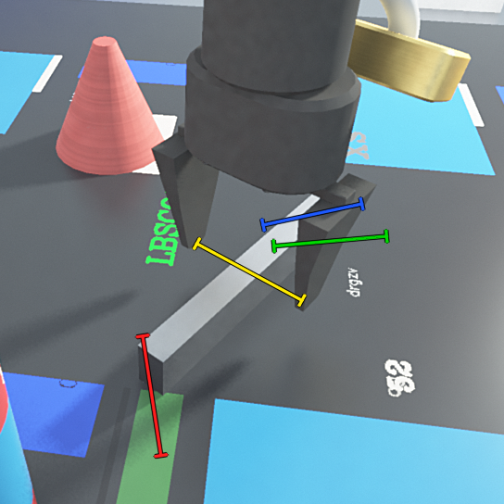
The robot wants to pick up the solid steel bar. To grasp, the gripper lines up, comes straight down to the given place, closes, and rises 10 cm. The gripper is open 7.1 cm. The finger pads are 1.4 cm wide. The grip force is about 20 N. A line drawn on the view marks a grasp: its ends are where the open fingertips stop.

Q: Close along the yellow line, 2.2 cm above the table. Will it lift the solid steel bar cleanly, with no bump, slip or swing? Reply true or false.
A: true
